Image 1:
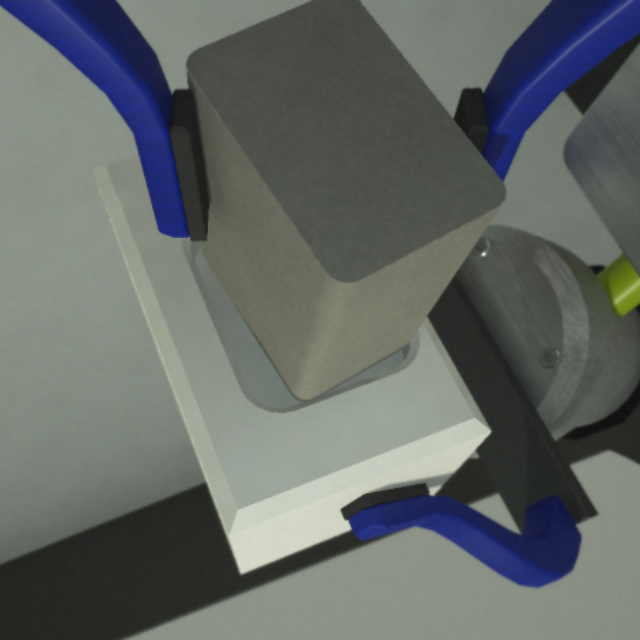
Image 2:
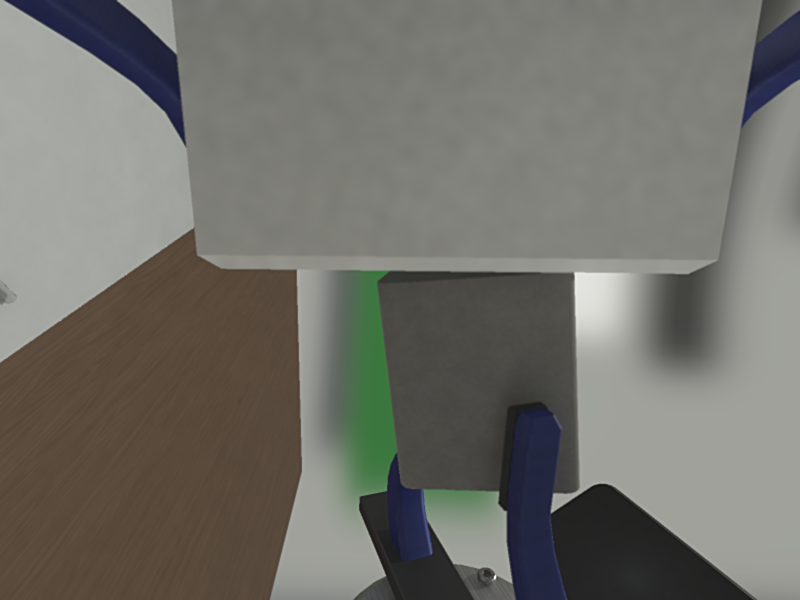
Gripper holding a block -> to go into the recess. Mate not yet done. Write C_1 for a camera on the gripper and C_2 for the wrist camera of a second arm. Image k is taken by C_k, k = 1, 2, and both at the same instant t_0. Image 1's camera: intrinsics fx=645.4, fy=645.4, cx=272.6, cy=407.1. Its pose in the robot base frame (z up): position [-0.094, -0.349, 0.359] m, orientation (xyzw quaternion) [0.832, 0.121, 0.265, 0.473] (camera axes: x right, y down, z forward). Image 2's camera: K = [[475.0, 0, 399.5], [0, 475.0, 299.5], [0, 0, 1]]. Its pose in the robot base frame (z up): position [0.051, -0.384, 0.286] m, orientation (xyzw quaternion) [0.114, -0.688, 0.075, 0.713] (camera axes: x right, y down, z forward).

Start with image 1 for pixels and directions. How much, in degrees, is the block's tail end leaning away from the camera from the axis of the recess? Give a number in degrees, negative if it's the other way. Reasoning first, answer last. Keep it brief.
If it were straight, the block would be seen about 32° from end-on
It's seen about 27° from end-on
Its tail end leans 32 - 27 = 5° nearer to the camera, so its leading end points further from the camera
=> -5

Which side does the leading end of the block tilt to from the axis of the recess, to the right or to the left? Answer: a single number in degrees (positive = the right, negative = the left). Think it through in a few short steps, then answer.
Leading end at (304, 293)
30 mm back along its center line: (331, 179)
If it were straight, that would be at (316, 159)
The difference has a component of 16.0 px to the right
At about 8.32 px/mm, that's 16.0 / 8.32 = 1.9 mm
Its tail end leans asin(1.9 / 30) = 4° that way, so its leading end points to the left
=> -4

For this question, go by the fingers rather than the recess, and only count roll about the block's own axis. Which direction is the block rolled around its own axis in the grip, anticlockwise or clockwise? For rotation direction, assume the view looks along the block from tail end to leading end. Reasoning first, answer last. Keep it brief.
Across its leading end, its midline runs from (246, 324) to (360, 264)
Square in the fingers, that would run from (237, 291) to (371, 295)
So it's rolled about 31° anticlockwise
=> Anticlockwise

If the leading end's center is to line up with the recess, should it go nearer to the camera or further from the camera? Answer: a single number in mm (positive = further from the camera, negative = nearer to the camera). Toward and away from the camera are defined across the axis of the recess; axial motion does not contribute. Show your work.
Image 1: leading end at (304, 293), recess at (297, 287)
Image 2: leading end at (474, 265), recess at (459, 254)
Let g be the gap along the axis, d the offset away from image 1's camera, and s the offset to the right in image 1
s ≈ 1.4 mm
In image 1 it looks -0.9 mm out along the axis: 0.54 g + 0.84 d - 0.01 s = -0.9
In image 2 it looks 2.0 mm out along the axis: 0.99 g + 0.08 d + 0.13 s = 2.0
Solving: g = 2.0 mm, d = -2.4 mm
=> +2.4

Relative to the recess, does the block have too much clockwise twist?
No.

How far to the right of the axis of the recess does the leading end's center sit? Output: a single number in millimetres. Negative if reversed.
+1.4

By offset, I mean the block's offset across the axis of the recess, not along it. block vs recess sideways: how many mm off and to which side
1.4 mm, right
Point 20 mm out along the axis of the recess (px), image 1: (302, 208)
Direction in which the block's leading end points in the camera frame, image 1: [-0.06, 0.29, 0.96]
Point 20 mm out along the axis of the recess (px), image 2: (455, 357)
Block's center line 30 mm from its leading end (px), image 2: (484, 415)
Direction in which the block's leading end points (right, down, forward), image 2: [-0.11, -0.97, -0.22]
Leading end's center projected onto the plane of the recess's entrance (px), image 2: (474, 254)
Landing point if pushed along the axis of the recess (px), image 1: (304, 300)
